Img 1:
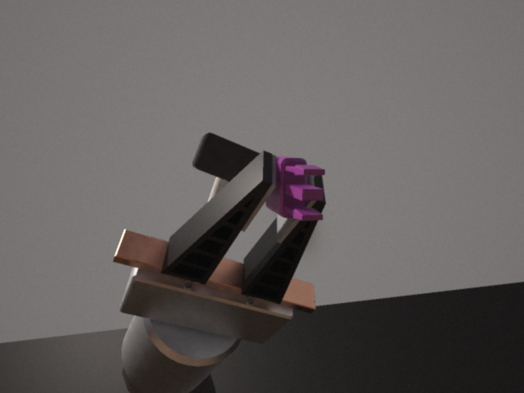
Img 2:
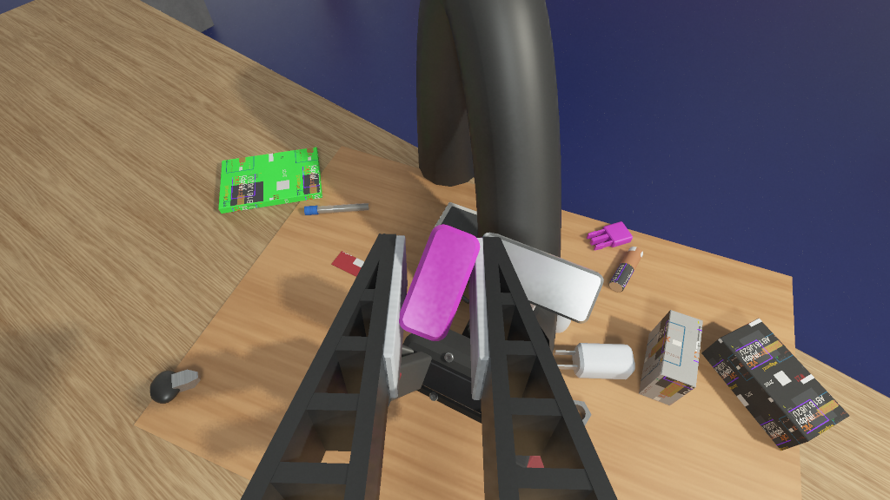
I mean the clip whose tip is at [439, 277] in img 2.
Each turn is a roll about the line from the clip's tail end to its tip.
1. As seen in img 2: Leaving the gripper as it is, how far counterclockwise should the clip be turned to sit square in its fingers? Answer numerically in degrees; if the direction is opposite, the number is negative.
20
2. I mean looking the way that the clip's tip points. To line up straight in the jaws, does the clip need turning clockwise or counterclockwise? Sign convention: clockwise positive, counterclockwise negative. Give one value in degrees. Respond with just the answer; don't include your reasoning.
-20
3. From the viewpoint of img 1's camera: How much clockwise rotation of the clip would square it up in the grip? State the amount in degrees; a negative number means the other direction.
20
